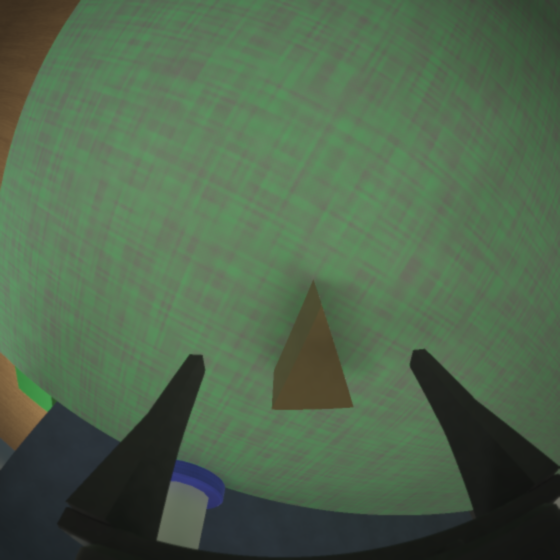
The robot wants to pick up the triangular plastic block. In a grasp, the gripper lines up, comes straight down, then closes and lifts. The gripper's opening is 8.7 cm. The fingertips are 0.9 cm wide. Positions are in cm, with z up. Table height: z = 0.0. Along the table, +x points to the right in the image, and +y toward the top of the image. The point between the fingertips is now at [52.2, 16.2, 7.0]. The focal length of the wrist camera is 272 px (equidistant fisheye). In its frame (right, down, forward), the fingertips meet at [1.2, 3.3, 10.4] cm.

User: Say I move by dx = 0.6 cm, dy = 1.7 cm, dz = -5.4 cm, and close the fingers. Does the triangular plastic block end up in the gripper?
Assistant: Yes

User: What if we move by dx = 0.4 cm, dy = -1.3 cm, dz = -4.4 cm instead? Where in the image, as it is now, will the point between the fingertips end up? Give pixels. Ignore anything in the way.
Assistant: [310, 337]

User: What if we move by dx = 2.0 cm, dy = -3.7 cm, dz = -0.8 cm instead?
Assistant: [343, 411]

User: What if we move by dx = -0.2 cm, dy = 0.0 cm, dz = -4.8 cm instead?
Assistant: [299, 313]

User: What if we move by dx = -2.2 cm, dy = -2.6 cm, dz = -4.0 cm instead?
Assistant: [264, 359]

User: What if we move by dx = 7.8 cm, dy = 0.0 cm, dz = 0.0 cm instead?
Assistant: [471, 352]

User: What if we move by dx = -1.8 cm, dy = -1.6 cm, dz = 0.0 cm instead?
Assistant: [266, 393]

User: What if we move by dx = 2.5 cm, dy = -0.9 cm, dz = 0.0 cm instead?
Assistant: [368, 378]
